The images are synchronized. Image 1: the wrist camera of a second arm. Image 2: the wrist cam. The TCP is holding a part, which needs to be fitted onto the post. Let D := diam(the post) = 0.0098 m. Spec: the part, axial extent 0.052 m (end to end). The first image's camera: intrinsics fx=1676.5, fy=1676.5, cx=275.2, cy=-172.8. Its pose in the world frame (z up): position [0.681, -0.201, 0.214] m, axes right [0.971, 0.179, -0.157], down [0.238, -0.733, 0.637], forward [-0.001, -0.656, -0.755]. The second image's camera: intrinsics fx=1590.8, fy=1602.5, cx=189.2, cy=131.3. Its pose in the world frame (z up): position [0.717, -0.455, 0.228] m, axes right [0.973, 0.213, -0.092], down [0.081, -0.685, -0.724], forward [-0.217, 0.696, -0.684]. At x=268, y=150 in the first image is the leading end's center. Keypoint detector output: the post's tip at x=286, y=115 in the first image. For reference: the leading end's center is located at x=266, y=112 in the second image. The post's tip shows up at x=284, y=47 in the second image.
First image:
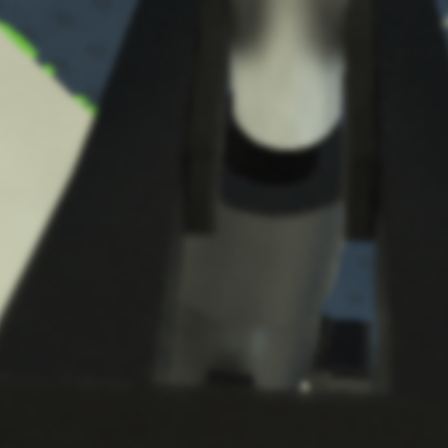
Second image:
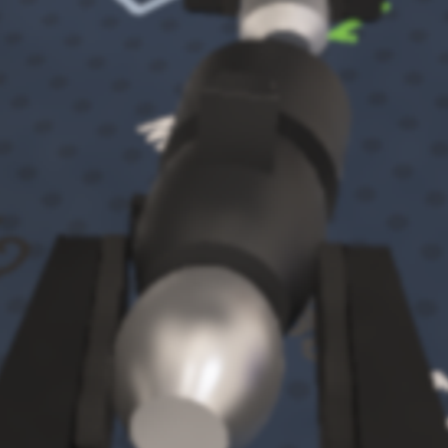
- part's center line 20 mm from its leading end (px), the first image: x=237, y=301
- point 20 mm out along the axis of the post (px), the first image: x=284, y=227
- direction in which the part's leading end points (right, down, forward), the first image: [0.16, -0.87, -0.47]
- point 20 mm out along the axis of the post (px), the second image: x=283, y=188
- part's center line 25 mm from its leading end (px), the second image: x=230, y=244
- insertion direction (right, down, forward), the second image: [0.04, -0.76, 0.65]
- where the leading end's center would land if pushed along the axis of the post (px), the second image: x=267, y=56
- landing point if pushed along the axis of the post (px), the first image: x=268, y=101
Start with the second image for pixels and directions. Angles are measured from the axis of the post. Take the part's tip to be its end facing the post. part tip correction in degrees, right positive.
-7
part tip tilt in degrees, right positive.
7
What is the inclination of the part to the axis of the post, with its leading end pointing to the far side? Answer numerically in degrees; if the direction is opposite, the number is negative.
18
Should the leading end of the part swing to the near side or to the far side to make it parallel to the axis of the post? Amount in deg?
18° to the near side
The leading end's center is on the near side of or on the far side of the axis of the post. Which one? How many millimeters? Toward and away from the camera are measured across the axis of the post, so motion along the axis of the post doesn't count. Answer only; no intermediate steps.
1 mm to the far side
